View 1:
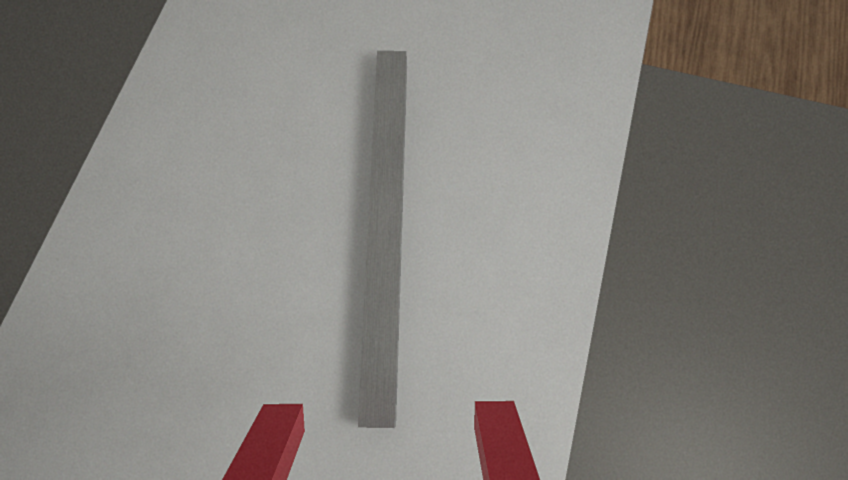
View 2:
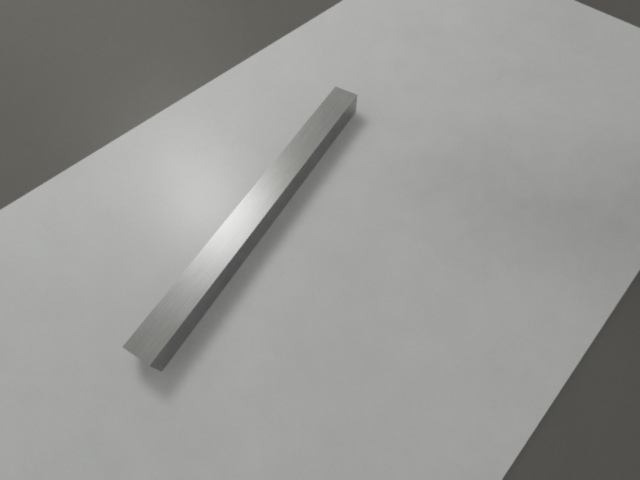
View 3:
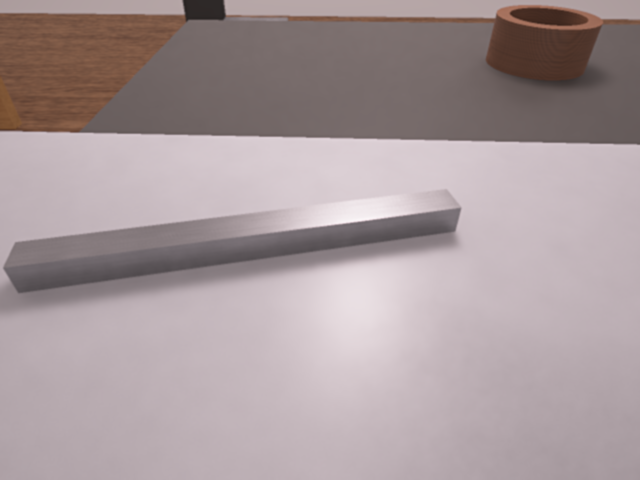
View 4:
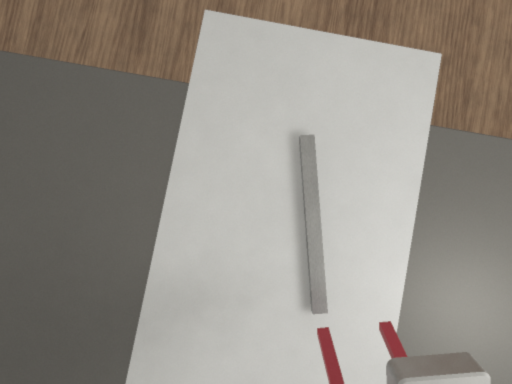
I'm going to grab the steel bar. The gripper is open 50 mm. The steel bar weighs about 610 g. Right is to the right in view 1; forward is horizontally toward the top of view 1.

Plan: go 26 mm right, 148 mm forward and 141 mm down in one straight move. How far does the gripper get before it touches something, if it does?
About 191 mm
